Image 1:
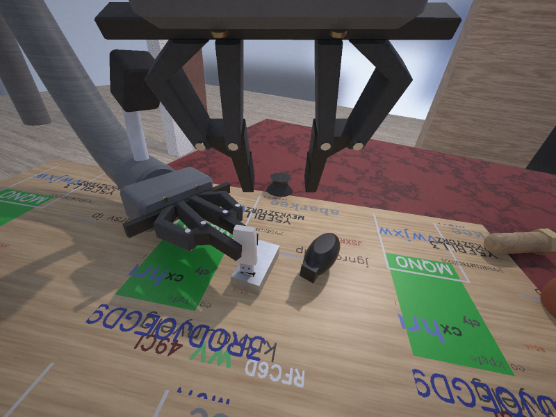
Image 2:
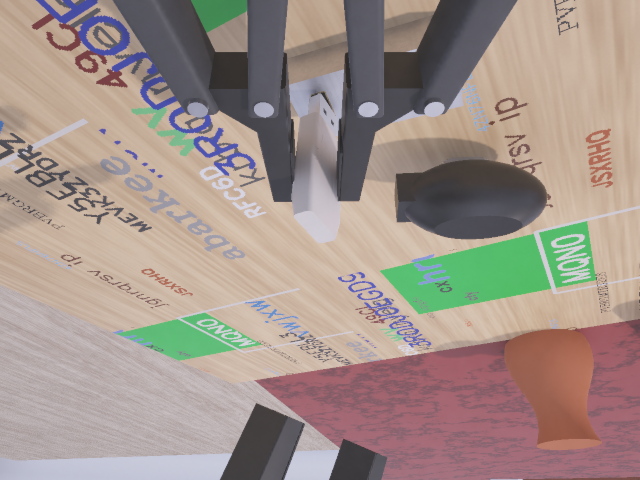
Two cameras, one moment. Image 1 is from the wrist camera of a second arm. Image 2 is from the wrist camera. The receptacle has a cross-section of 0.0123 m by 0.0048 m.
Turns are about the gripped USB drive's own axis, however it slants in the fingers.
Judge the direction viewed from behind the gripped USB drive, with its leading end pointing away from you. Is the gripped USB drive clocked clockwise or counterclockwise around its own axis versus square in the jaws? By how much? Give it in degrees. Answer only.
29 deg counterclockwise
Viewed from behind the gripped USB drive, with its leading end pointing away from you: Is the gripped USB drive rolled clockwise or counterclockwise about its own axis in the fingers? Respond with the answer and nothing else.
Counterclockwise
